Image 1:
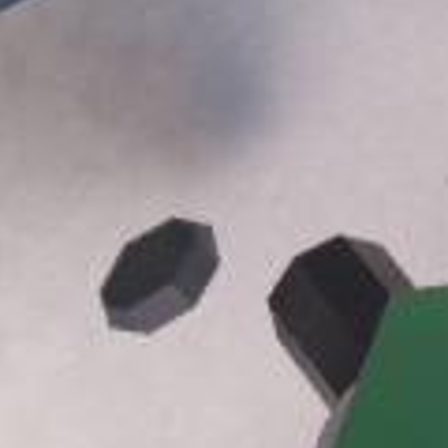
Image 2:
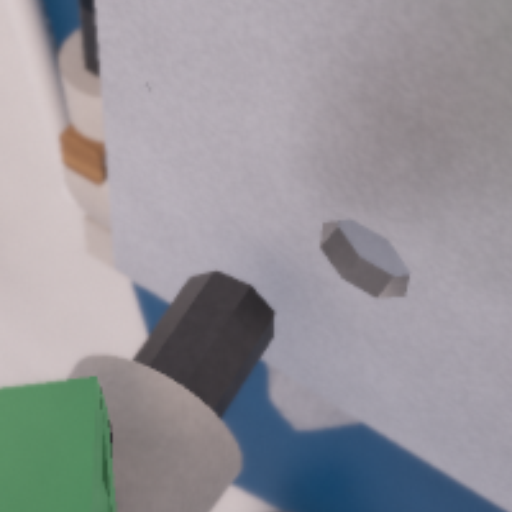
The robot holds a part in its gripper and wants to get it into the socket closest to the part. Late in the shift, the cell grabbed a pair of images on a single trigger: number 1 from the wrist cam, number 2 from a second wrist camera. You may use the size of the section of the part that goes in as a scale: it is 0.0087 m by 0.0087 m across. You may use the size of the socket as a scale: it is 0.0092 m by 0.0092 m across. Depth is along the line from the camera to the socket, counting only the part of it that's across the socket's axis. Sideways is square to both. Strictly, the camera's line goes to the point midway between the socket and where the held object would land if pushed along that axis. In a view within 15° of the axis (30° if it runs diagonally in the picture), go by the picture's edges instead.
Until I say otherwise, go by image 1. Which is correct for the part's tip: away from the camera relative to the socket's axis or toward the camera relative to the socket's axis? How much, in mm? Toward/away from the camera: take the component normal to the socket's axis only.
Away, 1 mm

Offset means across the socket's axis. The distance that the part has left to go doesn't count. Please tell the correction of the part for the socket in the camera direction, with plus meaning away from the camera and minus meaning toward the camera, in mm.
-1 mm

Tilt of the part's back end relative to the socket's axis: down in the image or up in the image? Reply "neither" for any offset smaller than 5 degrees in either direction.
Down

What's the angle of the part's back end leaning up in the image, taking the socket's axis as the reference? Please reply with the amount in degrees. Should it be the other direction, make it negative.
-7
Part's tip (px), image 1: (325, 286)
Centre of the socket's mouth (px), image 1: (160, 276)
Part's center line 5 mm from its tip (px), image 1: (361, 333)
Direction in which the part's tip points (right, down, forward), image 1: [-0.53, -0.61, 0.59]
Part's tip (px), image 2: (233, 304)
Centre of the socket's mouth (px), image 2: (364, 259)
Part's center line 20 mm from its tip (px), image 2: (119, 474)
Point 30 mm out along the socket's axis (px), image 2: (162, 498)
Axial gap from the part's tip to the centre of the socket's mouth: 10 mm
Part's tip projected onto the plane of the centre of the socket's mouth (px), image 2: (296, 233)
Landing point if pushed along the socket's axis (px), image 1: (244, 207)
